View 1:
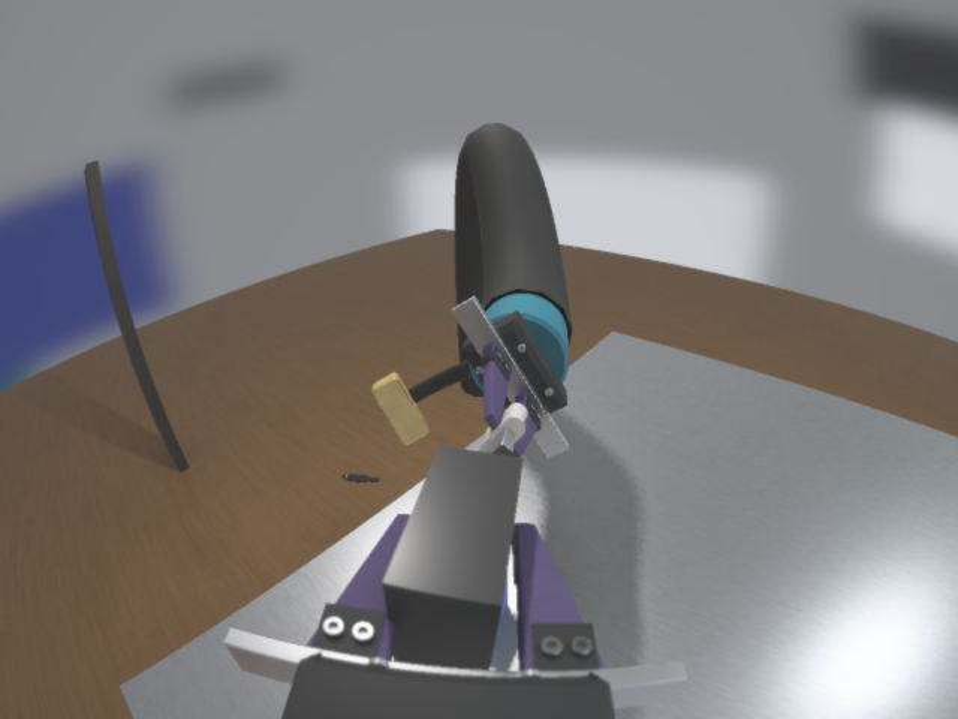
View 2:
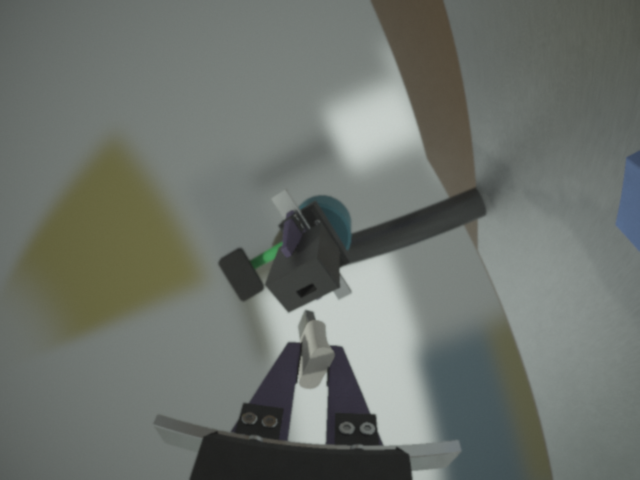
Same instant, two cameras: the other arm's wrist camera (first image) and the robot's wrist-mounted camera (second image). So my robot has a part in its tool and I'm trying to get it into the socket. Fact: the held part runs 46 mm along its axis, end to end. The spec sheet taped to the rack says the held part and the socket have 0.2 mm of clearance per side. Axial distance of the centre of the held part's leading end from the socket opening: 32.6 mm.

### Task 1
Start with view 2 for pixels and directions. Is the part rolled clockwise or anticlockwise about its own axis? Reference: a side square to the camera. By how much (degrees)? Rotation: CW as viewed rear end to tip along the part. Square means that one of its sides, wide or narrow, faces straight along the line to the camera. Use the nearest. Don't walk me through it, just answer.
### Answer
Clockwise, 30°

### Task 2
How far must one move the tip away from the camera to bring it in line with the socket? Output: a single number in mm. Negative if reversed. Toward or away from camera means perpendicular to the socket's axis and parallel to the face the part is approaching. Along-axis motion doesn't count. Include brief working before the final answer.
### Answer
View 2: tip at (305, 319), socket at (306, 290)
View 1: tip at (497, 457), socket at (487, 502)
Let g be the gap along the axis, d the offset away from view 2's camera, and s the offset to the right in view 2
s ≈ 1.8 mm
In view 2 it looks 17.0 mm out along the axis: 0.57 g + 0.82 d - 0.01 s = 17.0
In view 1 it looks 0.0 mm across the axis (right is positive): 0.71 d + 0.7 s = 0.0
Solving: g = 32.4 mm, d = -1.8 mm
So: 1.8

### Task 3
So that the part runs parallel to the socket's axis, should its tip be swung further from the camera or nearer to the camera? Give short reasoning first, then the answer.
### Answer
Tip at (305, 319)
30 mm back along its center line: (312, 349)
If it were straight, that would be at (301, 354)
The difference has a component of 5.5 px nearer to the camera
At about 1.31 px/mm, that's 5.5 / 1.31 = 4.2 mm
Its rear end leans asin(4.2 / 30) = 8° that way, so its tip points further from the camera
So: Nearer

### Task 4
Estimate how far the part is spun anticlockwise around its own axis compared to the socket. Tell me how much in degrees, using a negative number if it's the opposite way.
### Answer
36

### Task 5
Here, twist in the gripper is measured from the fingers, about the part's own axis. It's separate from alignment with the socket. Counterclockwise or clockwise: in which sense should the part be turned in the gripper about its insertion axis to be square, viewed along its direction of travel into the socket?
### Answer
Counterclockwise

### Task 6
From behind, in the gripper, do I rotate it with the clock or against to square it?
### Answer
against
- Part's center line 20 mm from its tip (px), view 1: (501, 441)
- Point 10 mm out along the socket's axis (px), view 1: (491, 485)
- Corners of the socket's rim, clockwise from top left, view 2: (295, 291), (312, 283), (317, 290), (301, 298)
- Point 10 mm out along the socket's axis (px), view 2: (305, 299)
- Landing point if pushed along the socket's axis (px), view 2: (309, 289)
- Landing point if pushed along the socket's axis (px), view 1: (486, 507)
